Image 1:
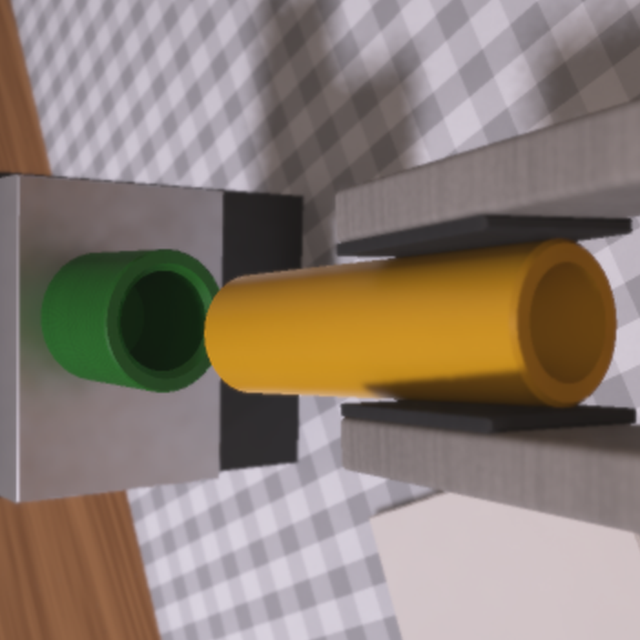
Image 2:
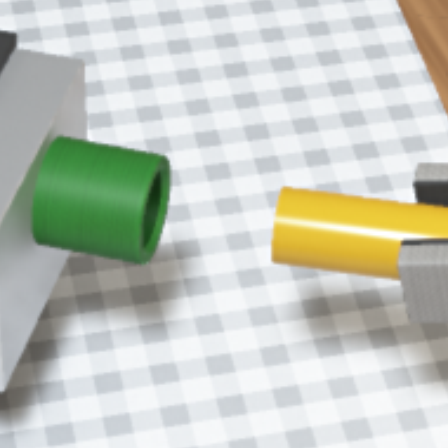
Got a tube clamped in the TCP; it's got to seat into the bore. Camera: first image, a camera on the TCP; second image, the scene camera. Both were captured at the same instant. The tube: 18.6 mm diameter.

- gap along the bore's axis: 31 mm
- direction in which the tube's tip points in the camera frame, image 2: [-0.99, -0.12, 0.09]
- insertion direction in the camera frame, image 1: [-0.55, -0.06, 0.83]
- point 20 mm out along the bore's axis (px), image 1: [232, 325]
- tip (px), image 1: [253, 333]
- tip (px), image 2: [278, 224]
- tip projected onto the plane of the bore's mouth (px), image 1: [151, 326]
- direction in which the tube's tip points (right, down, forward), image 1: [-0.54, 0.01, 0.84]

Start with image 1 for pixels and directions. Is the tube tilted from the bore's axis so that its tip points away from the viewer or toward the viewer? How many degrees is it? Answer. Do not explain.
away, 1°
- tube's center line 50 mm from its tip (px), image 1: [519, 324]

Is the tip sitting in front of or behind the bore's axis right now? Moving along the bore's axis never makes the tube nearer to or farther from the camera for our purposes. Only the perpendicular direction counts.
in front

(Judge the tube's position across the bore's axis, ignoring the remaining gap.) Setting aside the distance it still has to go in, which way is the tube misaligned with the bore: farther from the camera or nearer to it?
Nearer

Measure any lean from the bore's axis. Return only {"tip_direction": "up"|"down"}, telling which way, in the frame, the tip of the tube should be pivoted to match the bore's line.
{"tip_direction": "up"}

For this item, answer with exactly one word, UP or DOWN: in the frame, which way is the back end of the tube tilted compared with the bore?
UP
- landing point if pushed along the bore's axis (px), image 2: [154, 201]

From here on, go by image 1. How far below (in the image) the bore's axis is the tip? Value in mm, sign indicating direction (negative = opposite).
+1
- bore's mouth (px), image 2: [155, 210]
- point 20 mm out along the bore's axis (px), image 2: [236, 225]
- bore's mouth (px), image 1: [168, 321]
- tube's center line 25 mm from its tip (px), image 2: [382, 238]

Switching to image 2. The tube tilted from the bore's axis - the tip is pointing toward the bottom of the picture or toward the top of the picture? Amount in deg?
down, 3°

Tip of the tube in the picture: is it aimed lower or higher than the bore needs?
lower

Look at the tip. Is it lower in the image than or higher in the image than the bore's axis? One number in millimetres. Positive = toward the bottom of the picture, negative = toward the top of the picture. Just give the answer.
-2

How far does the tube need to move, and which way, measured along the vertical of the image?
2 mm toward the bottom
